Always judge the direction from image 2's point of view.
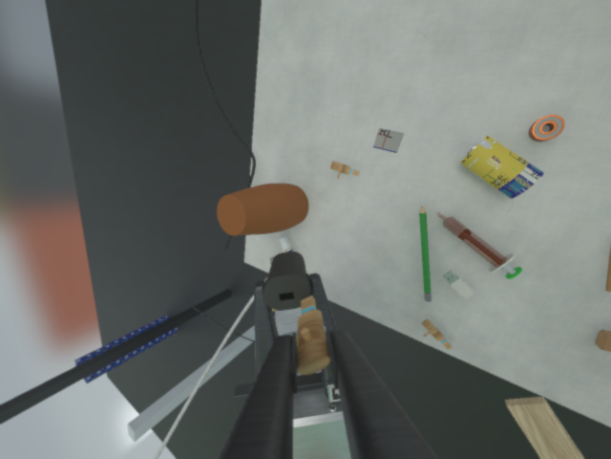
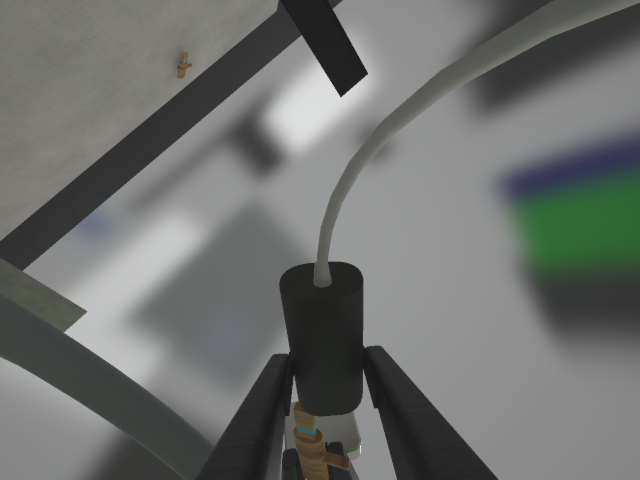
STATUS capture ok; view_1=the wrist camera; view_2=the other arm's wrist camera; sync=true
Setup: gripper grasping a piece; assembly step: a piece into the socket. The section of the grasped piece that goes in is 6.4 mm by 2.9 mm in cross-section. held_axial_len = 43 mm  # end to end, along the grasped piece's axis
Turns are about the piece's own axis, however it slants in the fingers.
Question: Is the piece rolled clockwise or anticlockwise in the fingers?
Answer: clockwise
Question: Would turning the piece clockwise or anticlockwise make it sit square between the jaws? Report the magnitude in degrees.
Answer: anticlockwise, 21°
